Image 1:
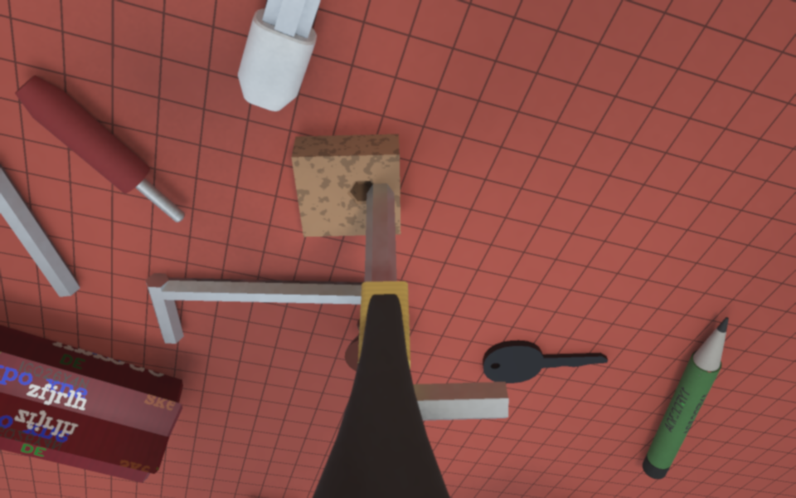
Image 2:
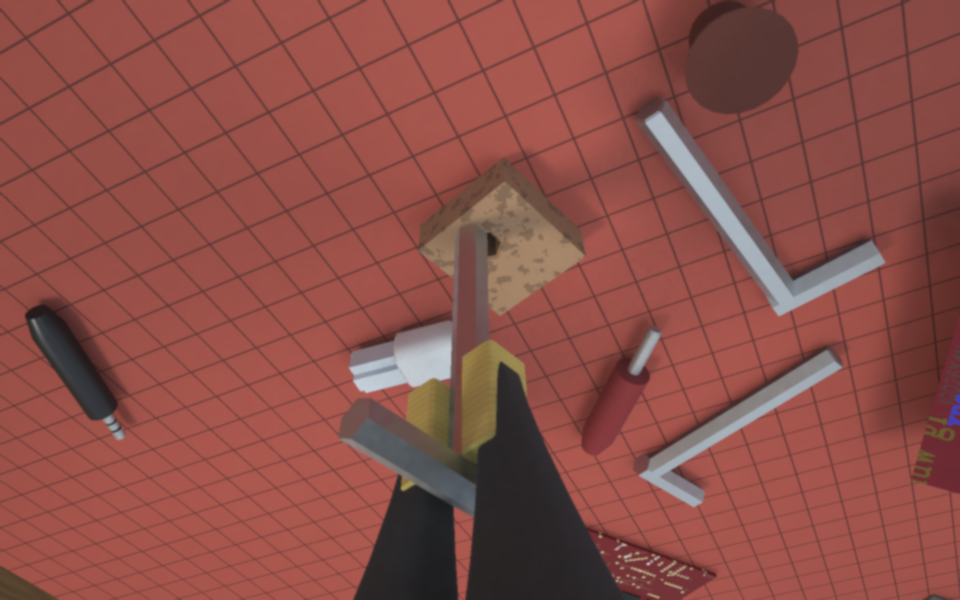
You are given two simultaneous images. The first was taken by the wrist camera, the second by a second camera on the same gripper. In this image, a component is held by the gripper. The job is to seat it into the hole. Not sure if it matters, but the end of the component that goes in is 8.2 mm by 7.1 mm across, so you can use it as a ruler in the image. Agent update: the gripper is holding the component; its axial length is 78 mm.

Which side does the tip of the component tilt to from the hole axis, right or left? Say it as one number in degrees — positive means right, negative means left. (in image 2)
0
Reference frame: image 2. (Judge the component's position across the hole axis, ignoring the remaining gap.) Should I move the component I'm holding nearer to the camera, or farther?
I should move it farther.
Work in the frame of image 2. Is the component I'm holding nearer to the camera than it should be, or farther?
It's nearer than it should be.
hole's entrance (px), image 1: [363, 192]
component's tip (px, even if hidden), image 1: [380, 192]
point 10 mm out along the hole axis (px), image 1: [363, 213]
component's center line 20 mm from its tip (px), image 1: [380, 235]
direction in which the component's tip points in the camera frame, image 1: [-0.02, -0.66, 0.75]
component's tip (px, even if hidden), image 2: [471, 235]
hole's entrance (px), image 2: [484, 247]
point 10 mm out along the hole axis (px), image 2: [485, 272]
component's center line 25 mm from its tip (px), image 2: [470, 302]
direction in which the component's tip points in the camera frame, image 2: [0.00, -0.66, 0.75]
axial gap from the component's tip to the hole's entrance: 0 mm
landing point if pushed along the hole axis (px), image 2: [471, 235]
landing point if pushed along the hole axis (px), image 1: [380, 192]
